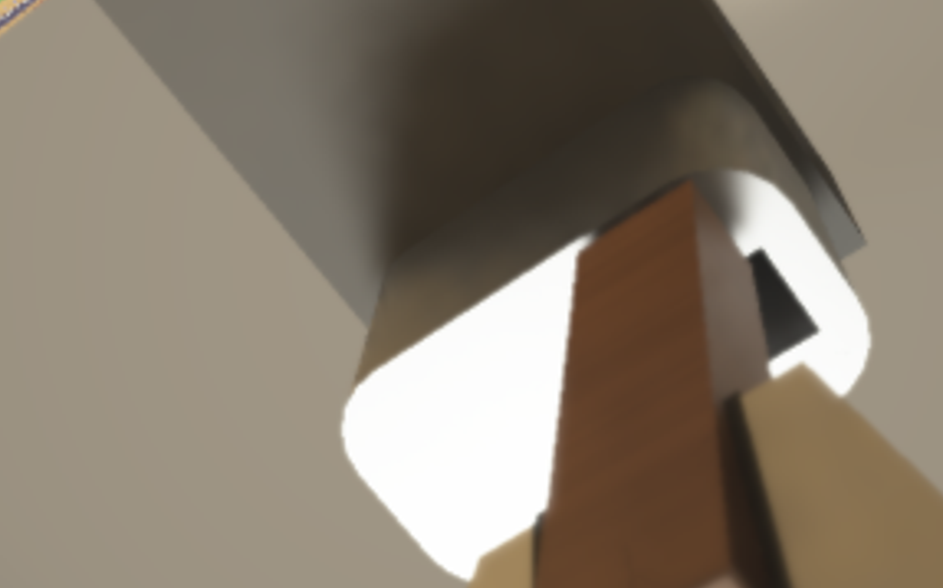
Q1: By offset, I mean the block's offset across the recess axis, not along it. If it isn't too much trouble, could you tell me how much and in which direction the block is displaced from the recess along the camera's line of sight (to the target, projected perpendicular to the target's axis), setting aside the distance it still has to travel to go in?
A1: 13 mm toward the camera
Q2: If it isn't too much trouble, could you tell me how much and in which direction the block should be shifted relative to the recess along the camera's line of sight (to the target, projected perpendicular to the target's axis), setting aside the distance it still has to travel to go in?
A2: 13 mm away from the camera
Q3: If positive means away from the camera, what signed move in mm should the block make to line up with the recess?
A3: +13 mm
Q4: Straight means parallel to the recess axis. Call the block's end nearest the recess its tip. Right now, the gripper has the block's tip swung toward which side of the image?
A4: Right
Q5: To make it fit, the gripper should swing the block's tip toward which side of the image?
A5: Left
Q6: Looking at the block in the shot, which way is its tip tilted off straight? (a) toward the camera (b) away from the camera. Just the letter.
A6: b
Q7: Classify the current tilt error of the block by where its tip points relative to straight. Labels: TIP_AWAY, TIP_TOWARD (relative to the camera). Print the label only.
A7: TIP_AWAY
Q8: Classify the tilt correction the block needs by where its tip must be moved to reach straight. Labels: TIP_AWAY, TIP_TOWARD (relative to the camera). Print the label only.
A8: TIP_TOWARD
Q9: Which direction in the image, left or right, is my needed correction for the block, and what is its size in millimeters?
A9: Right, 7 mm
